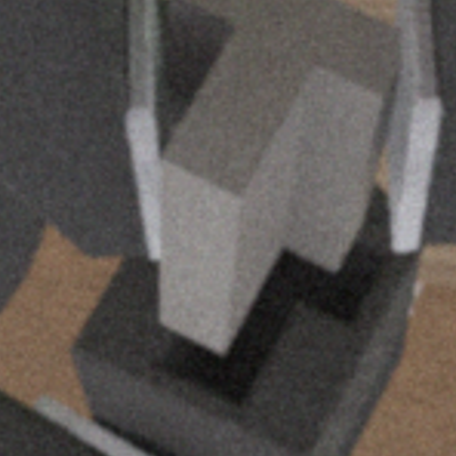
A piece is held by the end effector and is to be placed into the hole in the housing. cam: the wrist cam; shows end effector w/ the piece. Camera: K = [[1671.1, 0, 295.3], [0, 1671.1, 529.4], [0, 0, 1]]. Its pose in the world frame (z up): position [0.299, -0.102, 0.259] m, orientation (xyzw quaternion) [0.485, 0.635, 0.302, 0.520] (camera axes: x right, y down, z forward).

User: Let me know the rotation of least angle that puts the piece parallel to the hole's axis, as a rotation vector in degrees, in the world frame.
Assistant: [0, -1, 5]
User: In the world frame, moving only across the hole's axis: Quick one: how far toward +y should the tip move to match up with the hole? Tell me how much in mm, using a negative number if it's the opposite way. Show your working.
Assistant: Move to the right ≈ 1.0 mm, along [0.02, 0.91, -0.42]
Move away from the viewer ≈ -1.7 mm, along [-0.03, -0.42, -0.91]
y: 1.0 × 0.91 + -1.7 × -0.42 = 1.6 mm
Final answer: 1.6
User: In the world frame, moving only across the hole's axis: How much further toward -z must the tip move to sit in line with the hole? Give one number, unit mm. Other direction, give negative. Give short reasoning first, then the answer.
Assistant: Move to the right ≈ 1.0 mm, along [0.02, 0.91, -0.42]
Move away from the viewer ≈ -1.7 mm, along [-0.03, -0.42, -0.91]
z: 1.0 × -0.42 + -1.7 × -0.91 = 1.1 mm
Final answer: -1.1
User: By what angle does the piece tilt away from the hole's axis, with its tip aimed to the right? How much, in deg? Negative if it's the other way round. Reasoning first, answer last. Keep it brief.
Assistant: Tip at (235,259)
30 mm back along its center line: (251,123)
If it were straight, that would be at (225,107)
The difference has a component of 24.4 px to the right
At about 11.94 px/mm, that's 24.4 / 11.94 = 2.0 mm
Its rear end leans asin(2.0 / 30) = 4° that way, so its tip points to the left
Final answer: -4
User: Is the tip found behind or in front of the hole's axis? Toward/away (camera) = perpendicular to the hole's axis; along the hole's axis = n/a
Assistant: behind
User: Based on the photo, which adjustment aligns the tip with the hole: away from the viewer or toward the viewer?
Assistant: toward
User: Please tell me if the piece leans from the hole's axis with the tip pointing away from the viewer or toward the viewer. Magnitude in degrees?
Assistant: away, 3°
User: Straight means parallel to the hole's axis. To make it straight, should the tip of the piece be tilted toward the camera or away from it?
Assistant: The tip should be tilted 3° toward the camera.
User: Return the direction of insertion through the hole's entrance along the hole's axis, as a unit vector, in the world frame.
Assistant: [1.00, -0.03, -0.02]
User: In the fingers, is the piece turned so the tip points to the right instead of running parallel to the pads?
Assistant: no
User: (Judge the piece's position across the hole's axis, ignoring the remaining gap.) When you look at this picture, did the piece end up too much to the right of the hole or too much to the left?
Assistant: left
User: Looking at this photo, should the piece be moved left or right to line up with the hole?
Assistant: It should be moved right.
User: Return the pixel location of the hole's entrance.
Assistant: (247,294)
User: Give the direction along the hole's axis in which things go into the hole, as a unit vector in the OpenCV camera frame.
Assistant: [-0.01, 0.27, 0.96]
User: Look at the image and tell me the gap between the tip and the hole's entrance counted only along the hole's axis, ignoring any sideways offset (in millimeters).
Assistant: 5.1 mm
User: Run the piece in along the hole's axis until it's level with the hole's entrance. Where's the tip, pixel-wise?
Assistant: (237,280)
